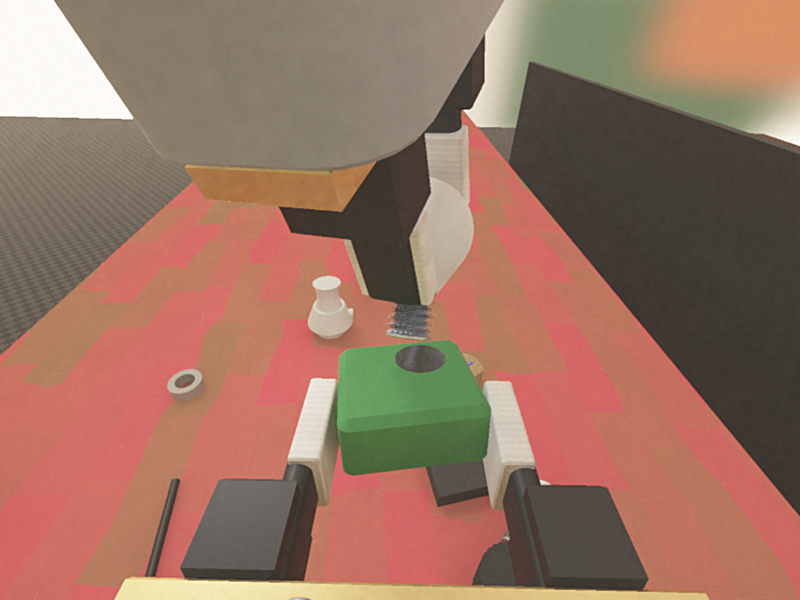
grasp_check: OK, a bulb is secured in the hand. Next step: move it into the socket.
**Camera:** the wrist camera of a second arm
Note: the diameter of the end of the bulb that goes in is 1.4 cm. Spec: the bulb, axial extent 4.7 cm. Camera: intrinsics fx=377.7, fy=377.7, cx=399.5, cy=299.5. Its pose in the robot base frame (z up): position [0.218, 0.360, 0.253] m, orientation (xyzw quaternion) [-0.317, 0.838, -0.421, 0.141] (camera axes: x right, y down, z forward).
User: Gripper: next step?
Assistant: Tilt the bulb's rear end 7° to the left and 25° nearer to the camera, pivoting on its leading end. Shift the bulb 3.4 mm to the right and 1.2 mm nearer to the camera. Then guide it straight in.
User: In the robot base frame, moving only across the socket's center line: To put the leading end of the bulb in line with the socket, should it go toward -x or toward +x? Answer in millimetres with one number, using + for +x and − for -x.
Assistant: -3.4
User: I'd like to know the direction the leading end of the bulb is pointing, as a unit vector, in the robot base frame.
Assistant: [-0.33, 0.53, -0.78]
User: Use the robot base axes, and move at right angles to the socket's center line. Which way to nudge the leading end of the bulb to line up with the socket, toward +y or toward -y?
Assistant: -y
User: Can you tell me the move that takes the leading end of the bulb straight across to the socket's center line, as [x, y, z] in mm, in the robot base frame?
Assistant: [-3.4, -1.2, 0.5]
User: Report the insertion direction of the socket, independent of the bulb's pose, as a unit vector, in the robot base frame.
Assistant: [-0.19, 0.14, -0.97]
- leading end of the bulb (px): (408, 337)
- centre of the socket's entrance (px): (420, 358)
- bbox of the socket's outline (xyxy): [394, 344, 445, 372]
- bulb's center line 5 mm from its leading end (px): (410, 320)
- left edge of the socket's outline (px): (394, 358)
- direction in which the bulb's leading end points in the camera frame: [-0.12, 0.99, -0.02]
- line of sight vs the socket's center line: 57°
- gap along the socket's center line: 6.4 mm
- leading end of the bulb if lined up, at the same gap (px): (420, 339)
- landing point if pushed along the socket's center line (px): (408, 355)
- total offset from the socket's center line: 3.6 mm
